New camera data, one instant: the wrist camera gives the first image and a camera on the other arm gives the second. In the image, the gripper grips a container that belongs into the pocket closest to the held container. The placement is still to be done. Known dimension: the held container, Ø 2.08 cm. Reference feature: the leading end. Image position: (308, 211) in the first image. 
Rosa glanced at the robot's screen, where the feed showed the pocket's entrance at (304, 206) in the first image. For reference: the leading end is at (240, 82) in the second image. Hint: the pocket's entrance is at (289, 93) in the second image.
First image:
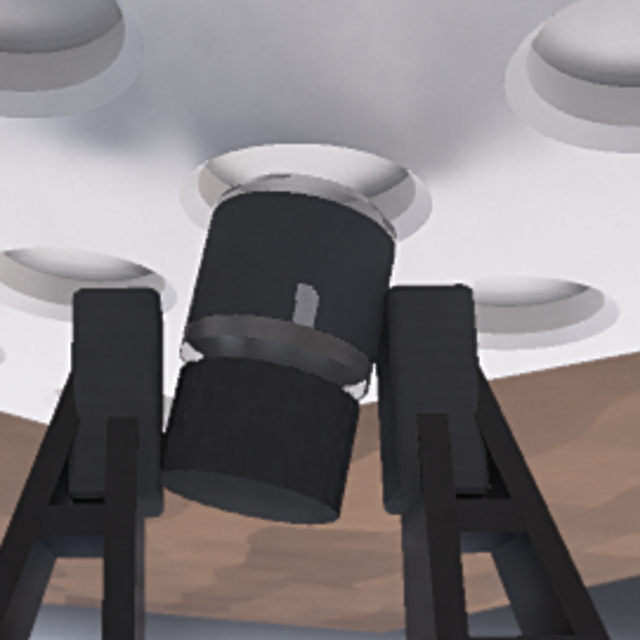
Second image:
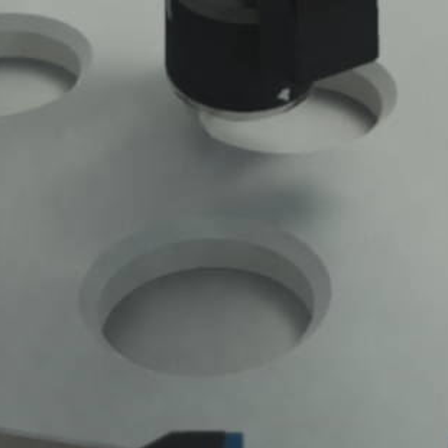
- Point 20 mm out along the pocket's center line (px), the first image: (296, 364)
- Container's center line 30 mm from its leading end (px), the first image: (253, 465)
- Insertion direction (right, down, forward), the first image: [0.07, -0.95, 0.29]
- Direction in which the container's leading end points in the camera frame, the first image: [0.22, -0.93, 0.28]
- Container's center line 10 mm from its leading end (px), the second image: (243, 22)
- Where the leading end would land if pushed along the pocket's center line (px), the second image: (242, 109)
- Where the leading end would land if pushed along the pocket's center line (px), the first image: (310, 176)
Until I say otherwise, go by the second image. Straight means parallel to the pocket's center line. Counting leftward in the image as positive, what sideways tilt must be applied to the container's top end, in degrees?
4°
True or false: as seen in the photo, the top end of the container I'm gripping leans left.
False
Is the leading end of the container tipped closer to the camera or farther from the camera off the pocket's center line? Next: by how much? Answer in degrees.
Farther, 7 degrees
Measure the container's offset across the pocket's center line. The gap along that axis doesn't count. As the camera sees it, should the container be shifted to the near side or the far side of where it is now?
the far side
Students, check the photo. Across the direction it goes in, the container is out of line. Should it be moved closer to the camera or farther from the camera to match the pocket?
Farther
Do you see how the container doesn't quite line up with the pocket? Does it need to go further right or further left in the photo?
It needs to go further right.
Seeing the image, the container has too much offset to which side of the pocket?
The left
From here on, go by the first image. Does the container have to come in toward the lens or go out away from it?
out
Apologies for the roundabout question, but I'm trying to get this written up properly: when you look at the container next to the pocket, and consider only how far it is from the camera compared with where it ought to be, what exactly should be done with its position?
Move it farther from the camera
